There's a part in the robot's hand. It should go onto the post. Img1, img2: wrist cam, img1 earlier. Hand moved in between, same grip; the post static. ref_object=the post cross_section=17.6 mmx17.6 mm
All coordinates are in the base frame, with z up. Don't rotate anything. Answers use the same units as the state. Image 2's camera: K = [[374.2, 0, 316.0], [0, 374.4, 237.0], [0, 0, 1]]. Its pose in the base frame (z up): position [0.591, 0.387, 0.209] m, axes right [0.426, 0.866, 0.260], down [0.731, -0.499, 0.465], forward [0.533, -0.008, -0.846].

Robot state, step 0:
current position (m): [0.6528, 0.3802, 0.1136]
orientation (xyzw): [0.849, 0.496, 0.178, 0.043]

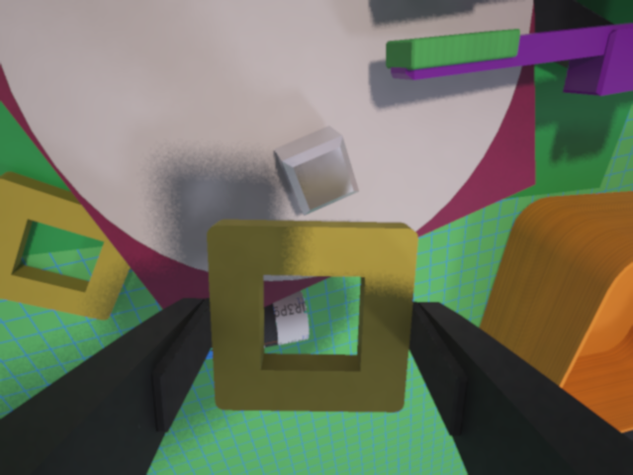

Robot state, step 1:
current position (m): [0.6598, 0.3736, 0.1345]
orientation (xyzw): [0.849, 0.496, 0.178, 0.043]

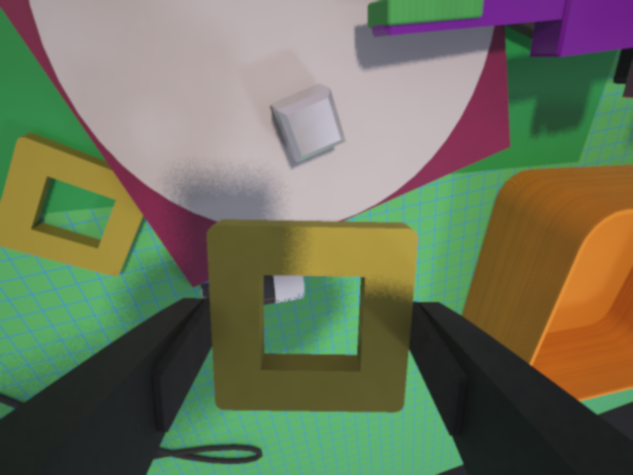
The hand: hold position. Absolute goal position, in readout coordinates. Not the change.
[0.6598, 0.3736, 0.1345]
